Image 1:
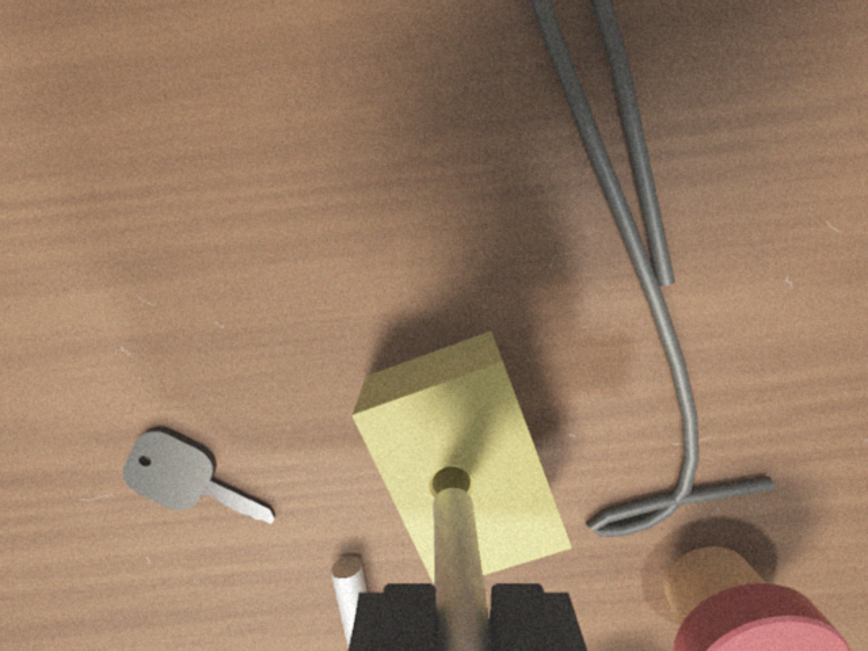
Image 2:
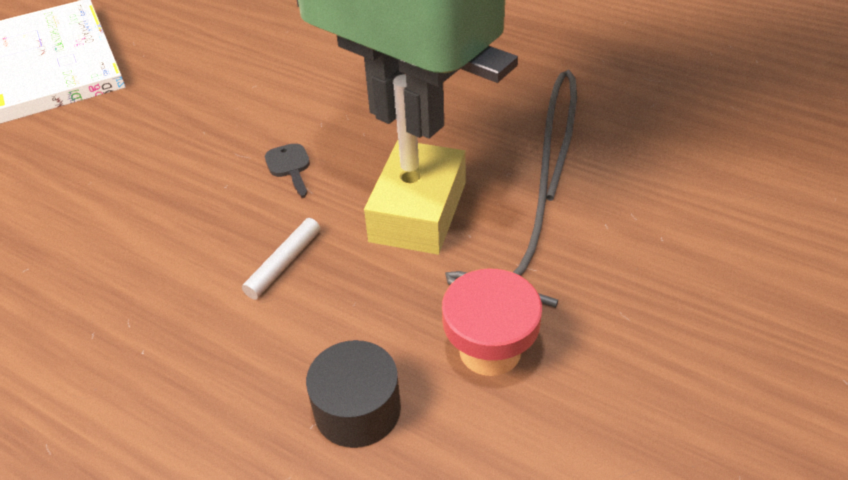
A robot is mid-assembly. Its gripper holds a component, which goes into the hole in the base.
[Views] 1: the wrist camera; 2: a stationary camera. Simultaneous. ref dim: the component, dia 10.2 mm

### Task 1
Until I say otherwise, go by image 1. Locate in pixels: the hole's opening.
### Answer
(451, 485)
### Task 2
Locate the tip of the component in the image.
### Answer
(452, 504)
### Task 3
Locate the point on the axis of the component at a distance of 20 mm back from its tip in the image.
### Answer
(458, 568)
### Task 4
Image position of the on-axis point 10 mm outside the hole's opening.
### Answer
(452, 509)
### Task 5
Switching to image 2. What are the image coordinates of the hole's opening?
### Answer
(410, 175)
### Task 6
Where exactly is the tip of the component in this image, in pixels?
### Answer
(409, 165)
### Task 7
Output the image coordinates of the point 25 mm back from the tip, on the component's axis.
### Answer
(407, 129)
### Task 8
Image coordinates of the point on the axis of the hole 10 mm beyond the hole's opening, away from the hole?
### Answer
(409, 162)
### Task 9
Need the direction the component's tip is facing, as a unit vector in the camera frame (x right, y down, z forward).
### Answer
[0.04, 0.68, 0.74]
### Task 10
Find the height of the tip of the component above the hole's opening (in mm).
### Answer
8.0
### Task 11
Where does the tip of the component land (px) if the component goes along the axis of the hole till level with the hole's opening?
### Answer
(410, 176)
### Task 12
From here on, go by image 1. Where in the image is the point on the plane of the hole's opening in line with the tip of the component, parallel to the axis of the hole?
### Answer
(451, 485)
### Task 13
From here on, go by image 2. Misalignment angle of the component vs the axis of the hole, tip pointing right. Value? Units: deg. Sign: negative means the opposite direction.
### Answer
0.2
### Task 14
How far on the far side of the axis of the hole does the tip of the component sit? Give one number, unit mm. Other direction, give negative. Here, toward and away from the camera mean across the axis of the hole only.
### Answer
-0.1
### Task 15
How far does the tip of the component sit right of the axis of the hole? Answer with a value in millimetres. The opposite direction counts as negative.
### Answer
0.0
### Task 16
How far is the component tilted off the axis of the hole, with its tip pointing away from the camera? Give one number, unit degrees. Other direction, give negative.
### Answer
1.7
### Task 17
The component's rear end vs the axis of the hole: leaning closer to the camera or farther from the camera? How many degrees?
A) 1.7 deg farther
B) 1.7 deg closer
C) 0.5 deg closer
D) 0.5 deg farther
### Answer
B
